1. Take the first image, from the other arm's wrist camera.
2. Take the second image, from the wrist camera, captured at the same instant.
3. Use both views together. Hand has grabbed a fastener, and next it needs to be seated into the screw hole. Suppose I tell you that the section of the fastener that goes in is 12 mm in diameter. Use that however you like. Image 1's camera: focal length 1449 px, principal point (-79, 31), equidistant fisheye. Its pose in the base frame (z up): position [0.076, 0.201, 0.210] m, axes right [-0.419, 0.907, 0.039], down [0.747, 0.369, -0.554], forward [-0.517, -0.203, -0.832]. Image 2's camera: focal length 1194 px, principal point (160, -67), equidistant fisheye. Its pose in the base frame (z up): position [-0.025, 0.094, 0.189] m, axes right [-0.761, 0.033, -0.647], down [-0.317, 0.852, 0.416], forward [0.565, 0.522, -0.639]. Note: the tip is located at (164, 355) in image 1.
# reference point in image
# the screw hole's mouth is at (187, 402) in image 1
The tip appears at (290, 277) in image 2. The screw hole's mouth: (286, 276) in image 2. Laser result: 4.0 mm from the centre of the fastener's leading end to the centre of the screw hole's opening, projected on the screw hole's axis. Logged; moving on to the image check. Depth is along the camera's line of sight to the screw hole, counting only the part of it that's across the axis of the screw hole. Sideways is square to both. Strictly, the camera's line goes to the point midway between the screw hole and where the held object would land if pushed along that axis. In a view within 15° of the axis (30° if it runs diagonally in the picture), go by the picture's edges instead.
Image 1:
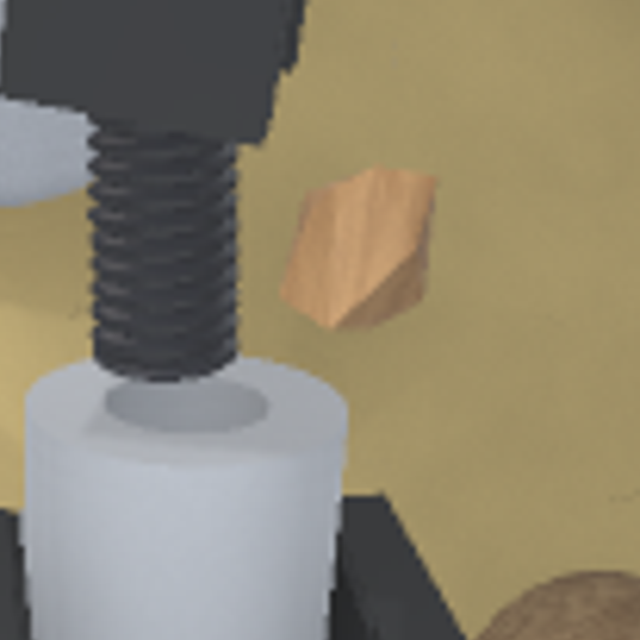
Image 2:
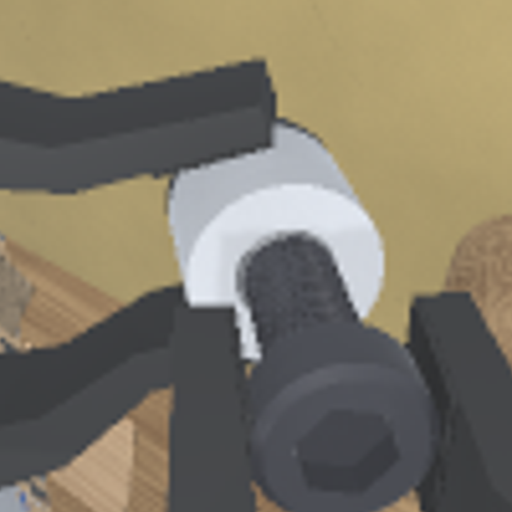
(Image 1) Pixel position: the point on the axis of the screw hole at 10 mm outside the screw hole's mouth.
(192, 281)

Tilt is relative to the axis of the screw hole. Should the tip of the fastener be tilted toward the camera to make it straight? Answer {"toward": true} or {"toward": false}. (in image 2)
{"toward": true}

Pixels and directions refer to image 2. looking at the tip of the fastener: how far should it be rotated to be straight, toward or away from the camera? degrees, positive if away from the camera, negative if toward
-3°

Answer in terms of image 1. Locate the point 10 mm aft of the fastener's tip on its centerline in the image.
(164, 232)

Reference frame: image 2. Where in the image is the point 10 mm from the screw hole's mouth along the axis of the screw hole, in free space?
(302, 314)

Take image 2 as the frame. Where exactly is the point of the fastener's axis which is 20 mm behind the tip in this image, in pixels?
(315, 355)

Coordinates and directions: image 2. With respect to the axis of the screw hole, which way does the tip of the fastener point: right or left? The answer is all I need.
right

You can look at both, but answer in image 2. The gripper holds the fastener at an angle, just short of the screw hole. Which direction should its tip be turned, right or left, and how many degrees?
Left, 2 degrees

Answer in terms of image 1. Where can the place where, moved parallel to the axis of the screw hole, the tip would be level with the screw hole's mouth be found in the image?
(162, 402)

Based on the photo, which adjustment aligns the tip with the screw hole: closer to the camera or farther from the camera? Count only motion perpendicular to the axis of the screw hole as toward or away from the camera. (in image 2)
farther

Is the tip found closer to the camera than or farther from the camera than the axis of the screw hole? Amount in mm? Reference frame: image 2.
1.9 mm closer

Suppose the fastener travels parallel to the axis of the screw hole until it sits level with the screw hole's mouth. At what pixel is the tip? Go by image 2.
(284, 263)

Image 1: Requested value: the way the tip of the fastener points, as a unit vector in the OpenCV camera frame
[0.05, 0.99, 0.15]
